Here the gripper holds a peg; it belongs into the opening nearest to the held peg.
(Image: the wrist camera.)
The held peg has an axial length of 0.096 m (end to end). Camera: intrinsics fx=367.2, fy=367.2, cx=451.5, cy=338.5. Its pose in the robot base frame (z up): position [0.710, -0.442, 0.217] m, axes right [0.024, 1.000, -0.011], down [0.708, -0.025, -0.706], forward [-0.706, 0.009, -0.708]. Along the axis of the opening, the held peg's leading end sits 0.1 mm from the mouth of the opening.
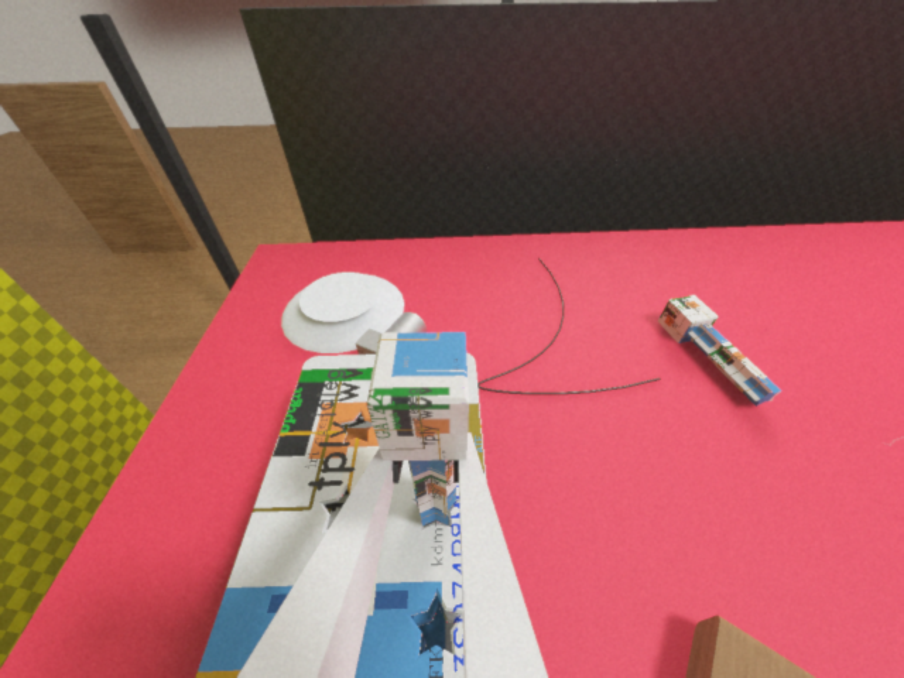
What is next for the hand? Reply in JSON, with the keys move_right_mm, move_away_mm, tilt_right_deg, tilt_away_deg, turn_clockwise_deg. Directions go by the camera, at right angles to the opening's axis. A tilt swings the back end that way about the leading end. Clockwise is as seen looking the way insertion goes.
{"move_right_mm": 0.3, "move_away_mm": 0.2, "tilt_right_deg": 0, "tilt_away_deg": 0, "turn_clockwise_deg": -1}
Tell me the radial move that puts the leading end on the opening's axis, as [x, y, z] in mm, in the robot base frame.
[-0.2, 0.2, 0.0]
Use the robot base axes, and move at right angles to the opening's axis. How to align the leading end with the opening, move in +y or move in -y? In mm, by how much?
+y, 0.2 mm
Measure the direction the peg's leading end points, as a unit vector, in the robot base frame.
[0.00, 0.00, -1.00]
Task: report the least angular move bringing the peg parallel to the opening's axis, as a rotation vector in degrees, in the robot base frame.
[0, 0, 0]
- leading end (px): [435, 507]
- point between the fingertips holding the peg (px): [429, 439]
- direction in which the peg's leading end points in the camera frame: [0.01, 0.71, 0.71]
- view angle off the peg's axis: 20°
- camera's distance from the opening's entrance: 17.8 cm
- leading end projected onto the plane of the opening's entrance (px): [436, 507]
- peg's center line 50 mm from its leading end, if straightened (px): [429, 451]
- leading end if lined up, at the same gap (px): [436, 506]
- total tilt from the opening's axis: 0°
